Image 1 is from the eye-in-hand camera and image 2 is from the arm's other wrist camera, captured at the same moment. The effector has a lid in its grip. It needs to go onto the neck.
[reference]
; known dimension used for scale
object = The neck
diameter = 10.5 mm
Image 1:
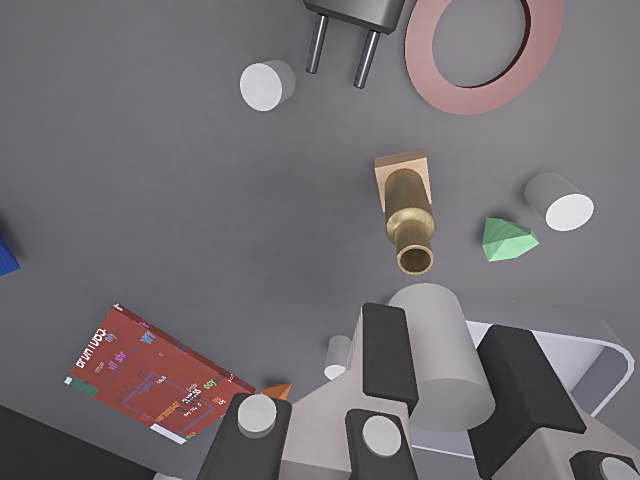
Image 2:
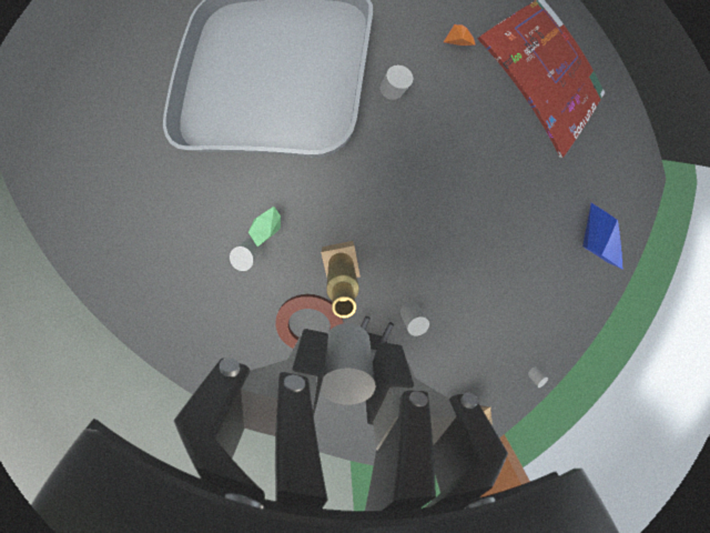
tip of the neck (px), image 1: x=415, y=260
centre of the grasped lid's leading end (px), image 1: x=422, y=309
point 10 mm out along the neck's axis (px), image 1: x=418, y=282
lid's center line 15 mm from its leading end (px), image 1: x=435, y=364
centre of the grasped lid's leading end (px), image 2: x=347, y=341
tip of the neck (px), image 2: x=344, y=307
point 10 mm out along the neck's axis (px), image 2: x=345, y=319
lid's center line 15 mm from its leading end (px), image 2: x=347, y=368
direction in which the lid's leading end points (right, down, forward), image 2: [0.00, -0.28, 0.96]
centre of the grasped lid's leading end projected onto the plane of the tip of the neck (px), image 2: x=345, y=311
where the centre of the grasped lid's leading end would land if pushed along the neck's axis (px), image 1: x=414, y=255

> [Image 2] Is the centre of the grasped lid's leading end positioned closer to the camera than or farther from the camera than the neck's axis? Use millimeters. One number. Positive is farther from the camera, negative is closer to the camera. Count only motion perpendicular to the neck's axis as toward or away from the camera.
1.8

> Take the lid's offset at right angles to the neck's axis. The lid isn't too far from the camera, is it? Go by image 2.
Yes, it is.

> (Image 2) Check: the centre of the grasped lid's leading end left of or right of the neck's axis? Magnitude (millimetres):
0.3 mm right

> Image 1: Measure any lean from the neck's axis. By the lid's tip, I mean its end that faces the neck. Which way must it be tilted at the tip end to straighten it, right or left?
right

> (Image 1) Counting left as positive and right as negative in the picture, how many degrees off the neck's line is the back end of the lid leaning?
-3°

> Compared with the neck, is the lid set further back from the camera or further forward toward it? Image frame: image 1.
Further forward

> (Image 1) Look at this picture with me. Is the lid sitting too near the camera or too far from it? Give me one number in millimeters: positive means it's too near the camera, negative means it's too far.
+1.9 mm
